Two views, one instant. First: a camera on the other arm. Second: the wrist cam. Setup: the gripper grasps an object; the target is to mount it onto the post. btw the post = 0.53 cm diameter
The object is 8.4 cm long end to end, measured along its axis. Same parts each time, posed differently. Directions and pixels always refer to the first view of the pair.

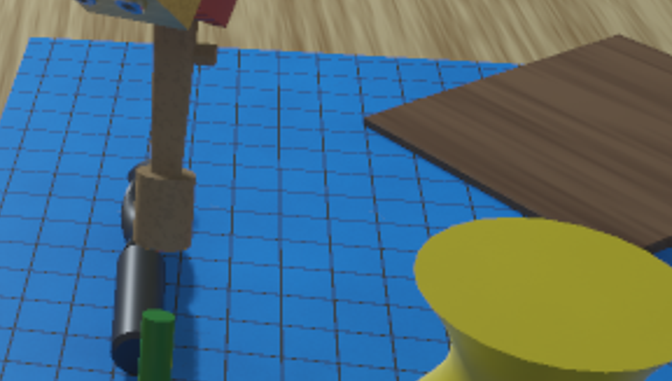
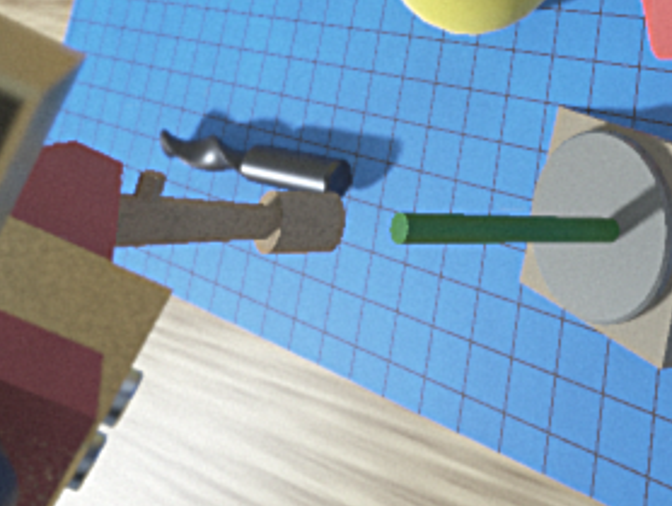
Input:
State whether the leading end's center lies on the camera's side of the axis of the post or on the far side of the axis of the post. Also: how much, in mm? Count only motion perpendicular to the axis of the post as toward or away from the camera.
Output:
Far side, 5.6 mm

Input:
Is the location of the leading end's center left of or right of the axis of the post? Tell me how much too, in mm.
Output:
Left, 0.3 mm

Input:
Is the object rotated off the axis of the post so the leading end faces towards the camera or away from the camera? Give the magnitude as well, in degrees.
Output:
Towards, 0.2°

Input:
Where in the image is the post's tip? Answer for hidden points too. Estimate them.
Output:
(158, 315)

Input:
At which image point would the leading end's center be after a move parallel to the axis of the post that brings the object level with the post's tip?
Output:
(157, 303)

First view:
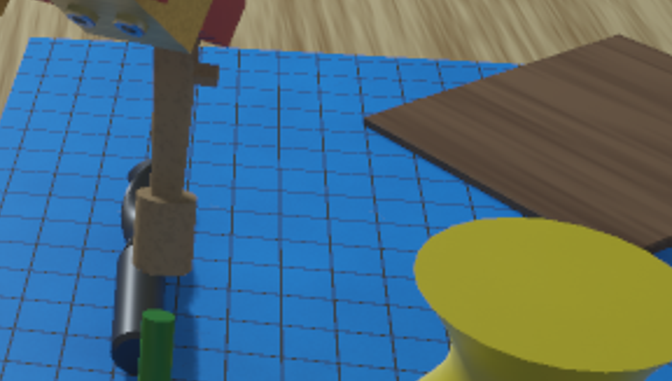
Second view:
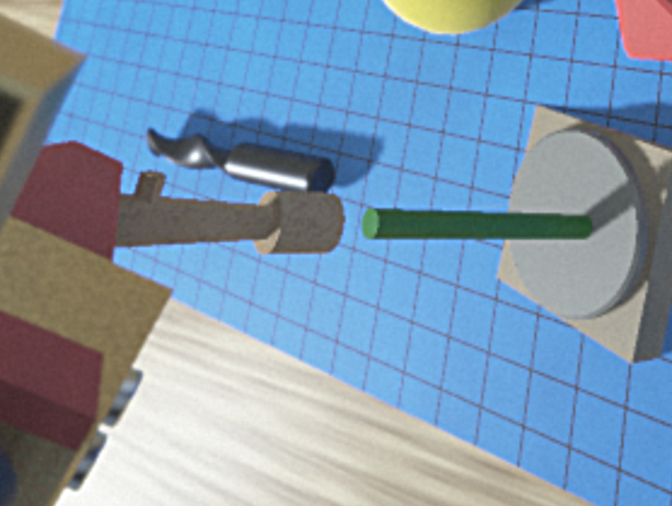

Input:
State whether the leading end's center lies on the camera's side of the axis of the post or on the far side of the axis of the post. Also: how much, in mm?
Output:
0.0 mm

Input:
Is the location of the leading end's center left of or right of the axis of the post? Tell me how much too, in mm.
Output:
0.0 mm

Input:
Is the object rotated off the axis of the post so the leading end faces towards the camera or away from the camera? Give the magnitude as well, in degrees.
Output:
0.0°

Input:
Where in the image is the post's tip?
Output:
(158, 315)

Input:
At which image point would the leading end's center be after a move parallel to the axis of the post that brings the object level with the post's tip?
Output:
(158, 315)
